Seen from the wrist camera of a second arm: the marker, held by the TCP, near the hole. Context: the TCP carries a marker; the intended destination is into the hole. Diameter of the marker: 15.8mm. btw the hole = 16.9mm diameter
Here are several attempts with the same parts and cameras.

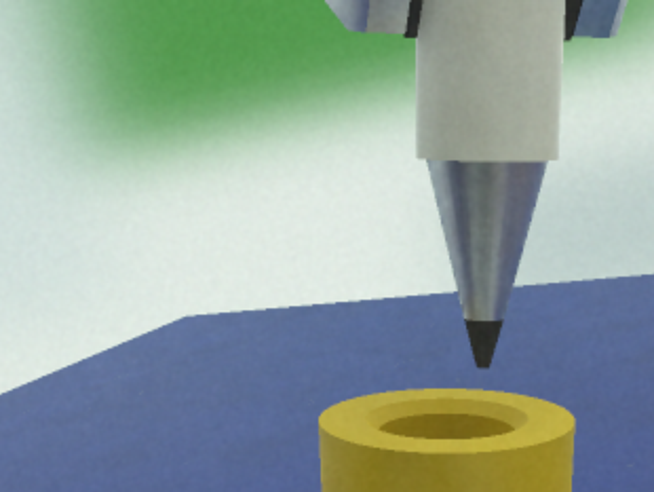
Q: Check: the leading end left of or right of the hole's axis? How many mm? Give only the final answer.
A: Right, 4.3 mm
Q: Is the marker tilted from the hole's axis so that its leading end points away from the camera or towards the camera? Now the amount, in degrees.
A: Towards, 1°
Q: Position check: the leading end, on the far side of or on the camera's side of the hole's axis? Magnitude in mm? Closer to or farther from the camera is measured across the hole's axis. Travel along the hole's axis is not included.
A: Camera's side, 2.0 mm

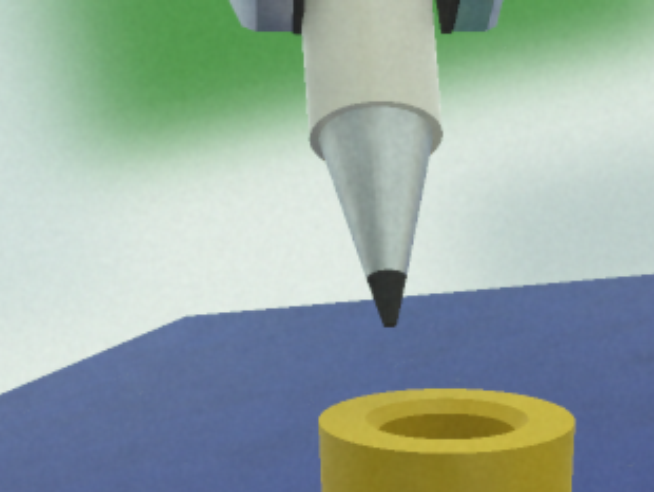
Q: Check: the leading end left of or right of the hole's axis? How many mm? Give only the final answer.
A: Left, 6.7 mm
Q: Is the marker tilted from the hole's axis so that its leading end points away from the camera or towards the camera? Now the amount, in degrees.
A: Towards, 31°
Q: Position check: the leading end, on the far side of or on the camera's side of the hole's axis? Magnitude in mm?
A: Camera's side, 2.4 mm

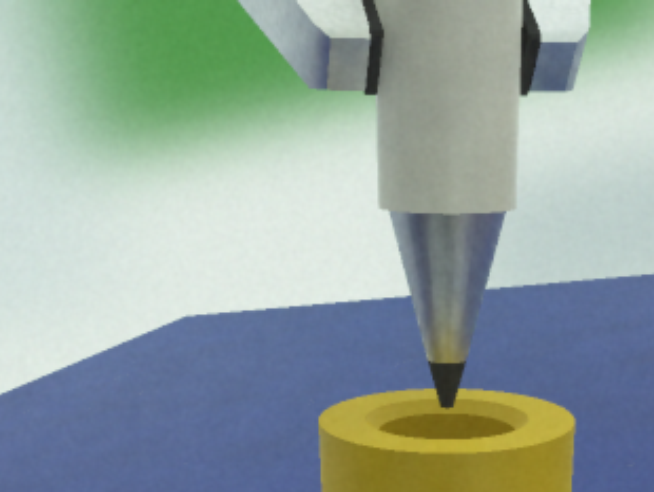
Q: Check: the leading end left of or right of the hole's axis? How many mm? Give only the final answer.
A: 0.0 mm
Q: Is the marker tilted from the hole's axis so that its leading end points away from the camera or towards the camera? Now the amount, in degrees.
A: 0°
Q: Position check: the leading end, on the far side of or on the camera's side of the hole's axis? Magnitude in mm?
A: 0.0 mm

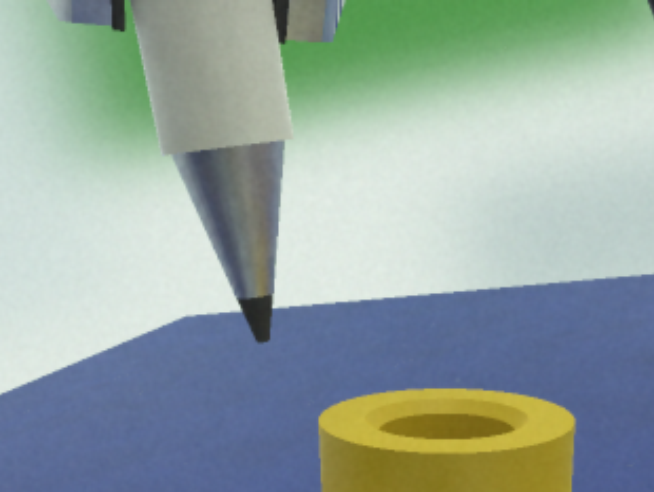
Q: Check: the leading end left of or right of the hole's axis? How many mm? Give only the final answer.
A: Left, 22.5 mm
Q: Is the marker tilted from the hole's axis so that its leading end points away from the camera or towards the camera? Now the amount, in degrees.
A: Towards, 2°
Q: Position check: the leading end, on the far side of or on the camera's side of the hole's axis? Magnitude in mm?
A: Far side, 10.8 mm

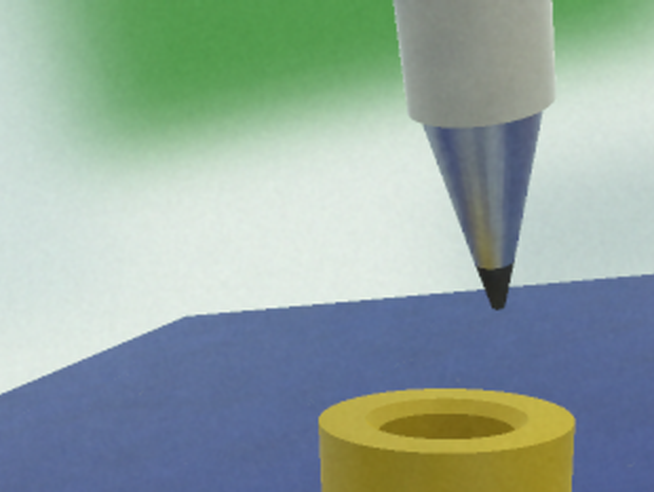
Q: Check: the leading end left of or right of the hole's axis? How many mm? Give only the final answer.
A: Right, 6.0 mm
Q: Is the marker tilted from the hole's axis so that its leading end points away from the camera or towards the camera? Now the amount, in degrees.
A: Away, 16°
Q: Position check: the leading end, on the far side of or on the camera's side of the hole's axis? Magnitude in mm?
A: Far side, 0.6 mm

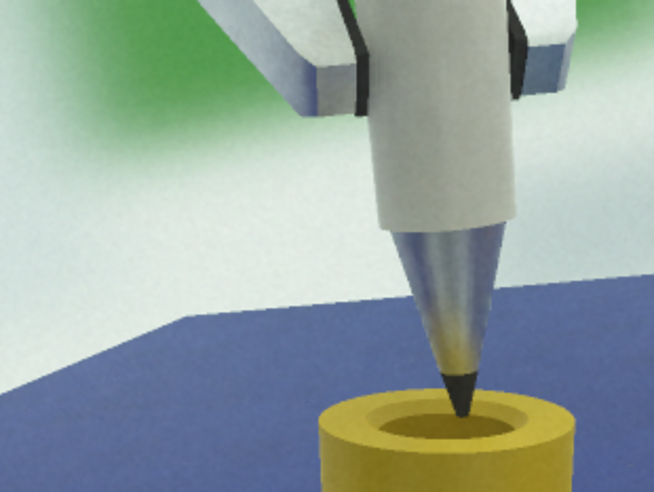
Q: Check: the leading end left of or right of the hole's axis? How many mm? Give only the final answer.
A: Right, 2.0 mm
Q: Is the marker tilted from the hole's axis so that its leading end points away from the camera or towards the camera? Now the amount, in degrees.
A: Away, 3°
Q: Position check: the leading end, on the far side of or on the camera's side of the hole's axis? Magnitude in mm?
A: Far side, 0.1 mm
